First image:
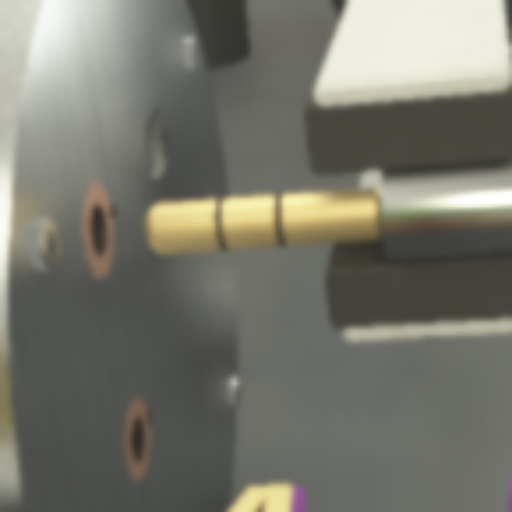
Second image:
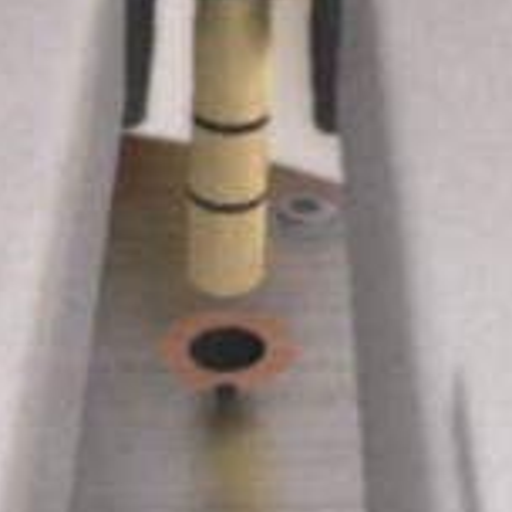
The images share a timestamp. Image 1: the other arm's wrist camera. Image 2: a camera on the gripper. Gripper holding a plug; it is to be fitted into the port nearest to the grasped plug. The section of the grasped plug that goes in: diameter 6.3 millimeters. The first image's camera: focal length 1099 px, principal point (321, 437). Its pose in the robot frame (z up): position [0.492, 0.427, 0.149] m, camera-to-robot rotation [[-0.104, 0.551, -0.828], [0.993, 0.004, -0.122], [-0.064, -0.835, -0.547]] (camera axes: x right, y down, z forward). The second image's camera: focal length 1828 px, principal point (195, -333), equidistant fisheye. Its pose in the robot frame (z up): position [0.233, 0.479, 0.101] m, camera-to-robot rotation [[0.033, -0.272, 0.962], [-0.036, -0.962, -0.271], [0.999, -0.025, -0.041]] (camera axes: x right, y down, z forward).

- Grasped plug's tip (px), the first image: (152, 230)
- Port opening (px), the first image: (98, 230)
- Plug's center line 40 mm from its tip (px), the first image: (467, 207)
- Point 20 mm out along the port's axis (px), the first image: (251, 227)
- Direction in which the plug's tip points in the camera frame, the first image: [-0.99, 0.04, 0.15]
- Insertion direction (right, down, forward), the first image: [-0.99, 0.00, 0.12]
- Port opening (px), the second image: (226, 349)
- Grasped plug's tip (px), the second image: (224, 282)
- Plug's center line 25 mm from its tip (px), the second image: (232, 22)
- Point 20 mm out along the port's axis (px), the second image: (220, 154)
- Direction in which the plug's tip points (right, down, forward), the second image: [-0.02, 0.96, 0.27]
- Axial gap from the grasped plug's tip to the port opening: 7.1 mm
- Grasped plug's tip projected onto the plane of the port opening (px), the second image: (226, 348)
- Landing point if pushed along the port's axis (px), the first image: (98, 231)
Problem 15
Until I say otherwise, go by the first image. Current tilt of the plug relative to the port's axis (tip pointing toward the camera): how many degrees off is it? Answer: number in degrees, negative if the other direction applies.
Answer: -1
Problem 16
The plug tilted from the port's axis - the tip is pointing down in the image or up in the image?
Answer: Down
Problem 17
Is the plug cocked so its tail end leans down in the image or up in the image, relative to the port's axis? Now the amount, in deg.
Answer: Up, 3 degrees
